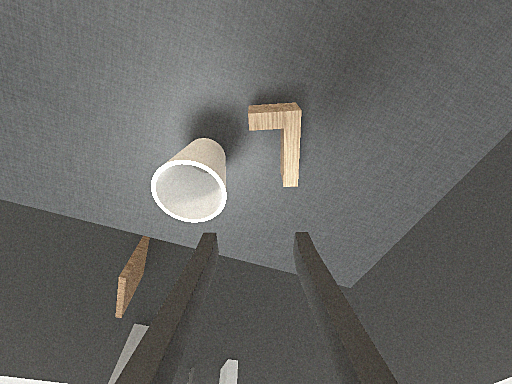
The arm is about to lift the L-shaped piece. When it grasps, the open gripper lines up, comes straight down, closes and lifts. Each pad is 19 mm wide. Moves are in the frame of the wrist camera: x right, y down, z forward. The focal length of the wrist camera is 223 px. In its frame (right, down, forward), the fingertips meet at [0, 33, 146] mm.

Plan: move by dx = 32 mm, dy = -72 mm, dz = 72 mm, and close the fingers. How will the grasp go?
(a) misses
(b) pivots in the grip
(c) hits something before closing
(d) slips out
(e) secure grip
e
